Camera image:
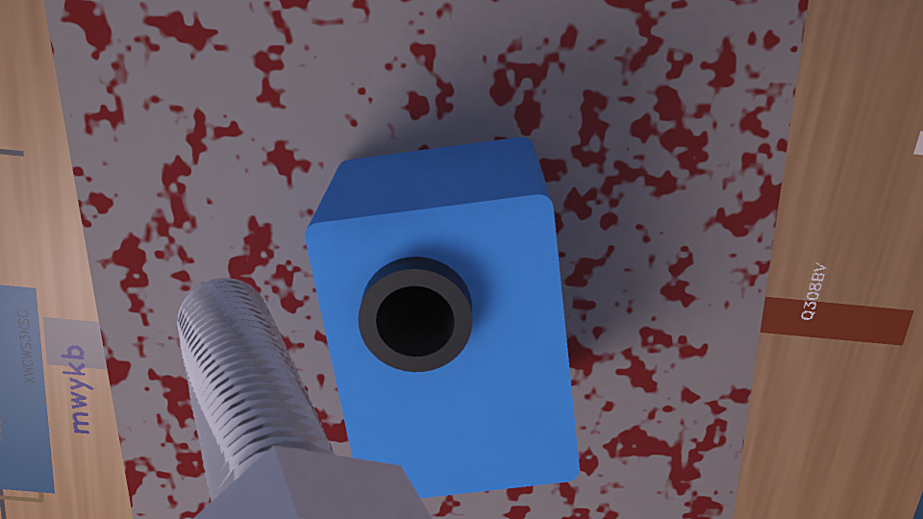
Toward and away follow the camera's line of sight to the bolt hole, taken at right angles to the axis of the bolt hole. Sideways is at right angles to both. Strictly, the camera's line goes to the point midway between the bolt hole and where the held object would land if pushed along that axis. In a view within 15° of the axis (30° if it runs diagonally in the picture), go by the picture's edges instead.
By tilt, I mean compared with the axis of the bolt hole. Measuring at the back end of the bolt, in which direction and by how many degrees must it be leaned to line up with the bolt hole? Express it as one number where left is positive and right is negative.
+19°
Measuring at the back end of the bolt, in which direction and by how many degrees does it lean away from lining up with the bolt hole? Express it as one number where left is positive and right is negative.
-19°
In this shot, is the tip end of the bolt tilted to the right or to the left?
It's tilted to the left.
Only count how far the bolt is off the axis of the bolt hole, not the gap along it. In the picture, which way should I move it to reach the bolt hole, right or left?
right
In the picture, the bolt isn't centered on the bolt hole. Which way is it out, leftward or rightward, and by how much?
Leftward, 44.0 mm
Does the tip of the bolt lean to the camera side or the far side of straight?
It leans to the far side, by 10°.
